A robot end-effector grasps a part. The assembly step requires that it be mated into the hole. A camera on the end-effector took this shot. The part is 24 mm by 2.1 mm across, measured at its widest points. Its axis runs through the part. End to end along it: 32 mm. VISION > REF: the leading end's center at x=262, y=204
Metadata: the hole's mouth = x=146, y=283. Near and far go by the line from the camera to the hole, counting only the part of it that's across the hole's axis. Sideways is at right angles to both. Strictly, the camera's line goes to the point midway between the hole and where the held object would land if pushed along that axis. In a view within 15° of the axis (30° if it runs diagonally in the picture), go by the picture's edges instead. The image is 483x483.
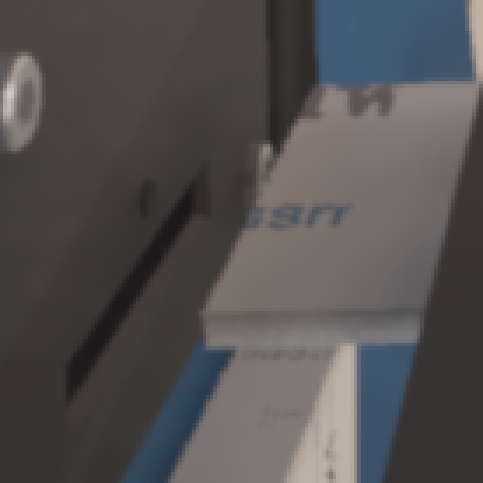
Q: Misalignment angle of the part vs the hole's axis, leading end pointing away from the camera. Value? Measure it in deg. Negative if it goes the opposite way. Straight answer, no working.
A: +4

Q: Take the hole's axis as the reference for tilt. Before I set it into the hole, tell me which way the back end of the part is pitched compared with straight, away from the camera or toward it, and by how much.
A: Toward the camera by 4°

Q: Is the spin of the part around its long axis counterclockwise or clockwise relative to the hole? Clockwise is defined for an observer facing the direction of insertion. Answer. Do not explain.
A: Counterclockwise
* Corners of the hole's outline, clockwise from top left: x=205, y=172, x=206, y=211, x=71, y=423, x=70, y=374
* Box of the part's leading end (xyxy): [199, 86, 314, 348]
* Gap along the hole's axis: 4 mm
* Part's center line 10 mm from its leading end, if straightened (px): x=429, y=203

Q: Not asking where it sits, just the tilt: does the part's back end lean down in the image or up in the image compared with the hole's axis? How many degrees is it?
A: 1° up
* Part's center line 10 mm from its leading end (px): x=427, y=199

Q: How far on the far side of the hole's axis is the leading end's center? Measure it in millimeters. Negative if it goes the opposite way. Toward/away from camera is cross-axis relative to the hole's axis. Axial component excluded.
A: +8
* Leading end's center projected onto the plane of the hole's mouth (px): x=193, y=204
